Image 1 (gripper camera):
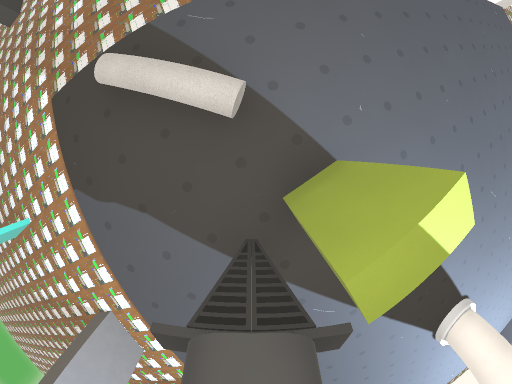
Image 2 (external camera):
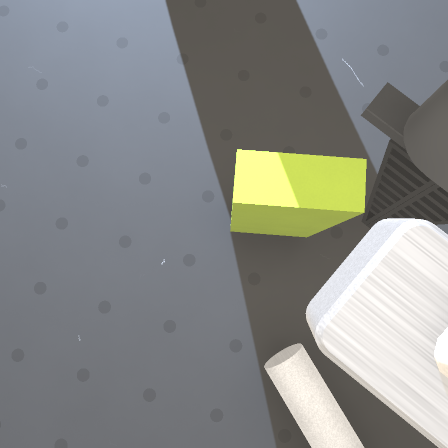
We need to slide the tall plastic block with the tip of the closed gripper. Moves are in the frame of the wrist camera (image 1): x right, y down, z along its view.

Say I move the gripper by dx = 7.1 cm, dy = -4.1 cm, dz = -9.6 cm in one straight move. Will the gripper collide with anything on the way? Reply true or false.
true

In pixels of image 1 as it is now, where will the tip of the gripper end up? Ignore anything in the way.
(430, 192)

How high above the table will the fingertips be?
10.0 cm

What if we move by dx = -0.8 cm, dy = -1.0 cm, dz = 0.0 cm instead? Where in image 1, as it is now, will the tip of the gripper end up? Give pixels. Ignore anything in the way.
(240, 233)

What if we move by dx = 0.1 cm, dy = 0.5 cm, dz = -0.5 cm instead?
(253, 254)

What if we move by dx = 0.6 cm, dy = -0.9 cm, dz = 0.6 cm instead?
(259, 233)
